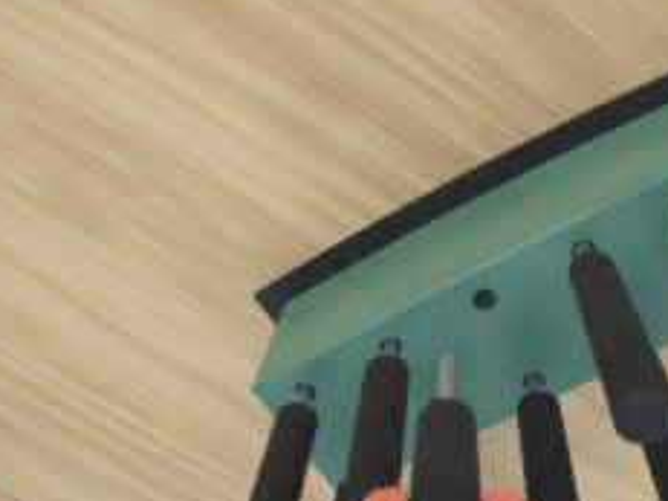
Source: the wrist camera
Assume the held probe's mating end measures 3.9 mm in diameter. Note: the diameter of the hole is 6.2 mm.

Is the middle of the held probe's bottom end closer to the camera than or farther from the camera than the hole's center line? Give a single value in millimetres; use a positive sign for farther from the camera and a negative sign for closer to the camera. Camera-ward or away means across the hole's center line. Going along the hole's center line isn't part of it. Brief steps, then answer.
Tip at [448, 354], hole at [484, 299]
Gap along the axis ≈ 18.6 mm
Pushed straight in, it lands at [448, 318]
Its miss has a component of 17.8 px farther from the camera
Scale that way ≈ 3.5 px/mm
Offset = 17.8 / 3.5 = 5.1 mm
=> 5.1
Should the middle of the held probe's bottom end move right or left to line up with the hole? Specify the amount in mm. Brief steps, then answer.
Tip at [448, 354], hole at [484, 299]
Gap along the axis ≈ 18.6 mm
Pushed straight in, it lands at [448, 318]
Its miss has a component of 36.5 px left
Scale that way ≈ 3.92 px/mm
Offset = 36.5 / 3.92 = 9.3 mm
=> 9.3 mm right
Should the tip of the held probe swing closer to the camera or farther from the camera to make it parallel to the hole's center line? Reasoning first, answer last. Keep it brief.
Tip at [448, 354]
50 mm back along its center line: [446, 447]
If it were straight, that would be at [447, 489]
The difference has a component of 39.2 px closer to the camera
At about 4.38 px/mm, that's 39.2 / 4.38 = 8.9 mm
Its back end leans asin(8.9 / 50) = 10° that way, so its tip points farther from the camera
=> closer
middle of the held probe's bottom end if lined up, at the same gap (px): [487, 333]
